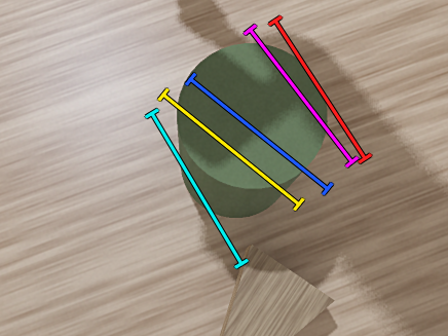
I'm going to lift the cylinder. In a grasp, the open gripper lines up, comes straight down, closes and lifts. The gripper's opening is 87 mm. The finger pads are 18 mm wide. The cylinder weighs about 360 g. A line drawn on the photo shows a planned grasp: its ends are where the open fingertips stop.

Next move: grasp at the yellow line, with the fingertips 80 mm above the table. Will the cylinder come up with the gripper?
Yes.
